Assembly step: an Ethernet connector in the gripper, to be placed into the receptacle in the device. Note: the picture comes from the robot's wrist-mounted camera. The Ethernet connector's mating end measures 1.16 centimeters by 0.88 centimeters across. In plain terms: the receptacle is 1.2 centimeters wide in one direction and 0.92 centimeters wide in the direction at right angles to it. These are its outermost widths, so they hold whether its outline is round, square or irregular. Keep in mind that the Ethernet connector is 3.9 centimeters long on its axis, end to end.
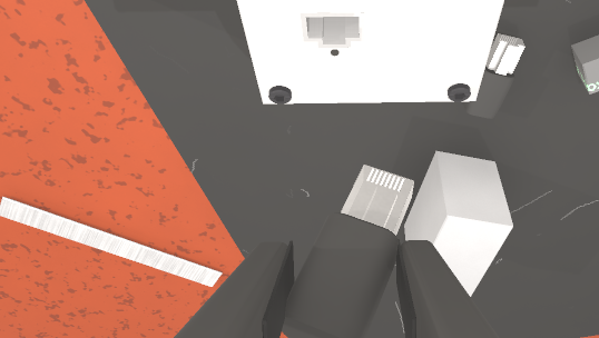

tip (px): [388, 180]
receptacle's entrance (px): [333, 27]
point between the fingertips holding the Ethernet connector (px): [344, 261]
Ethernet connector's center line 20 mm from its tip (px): [354, 256]
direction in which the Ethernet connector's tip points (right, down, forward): [0.37, -0.74, 0.55]
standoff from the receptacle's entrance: 33.2 mm
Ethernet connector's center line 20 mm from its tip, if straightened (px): [392, 267]
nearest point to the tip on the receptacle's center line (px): [331, 150]

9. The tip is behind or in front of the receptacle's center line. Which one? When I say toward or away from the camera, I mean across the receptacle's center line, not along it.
behind

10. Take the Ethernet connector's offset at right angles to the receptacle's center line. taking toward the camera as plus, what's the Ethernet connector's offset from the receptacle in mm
-13.0 mm

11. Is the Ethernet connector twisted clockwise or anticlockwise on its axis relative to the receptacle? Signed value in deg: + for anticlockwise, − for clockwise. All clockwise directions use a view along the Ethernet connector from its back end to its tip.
0

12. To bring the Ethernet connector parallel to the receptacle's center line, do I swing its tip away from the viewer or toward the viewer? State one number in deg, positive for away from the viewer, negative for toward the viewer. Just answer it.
-7

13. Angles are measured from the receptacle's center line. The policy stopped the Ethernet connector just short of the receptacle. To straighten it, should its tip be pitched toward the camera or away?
Its tip should be pitched toward the camera.

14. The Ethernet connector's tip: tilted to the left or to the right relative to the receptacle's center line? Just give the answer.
right

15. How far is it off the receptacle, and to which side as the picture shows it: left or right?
11.9 mm to the right

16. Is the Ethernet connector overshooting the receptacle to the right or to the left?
right
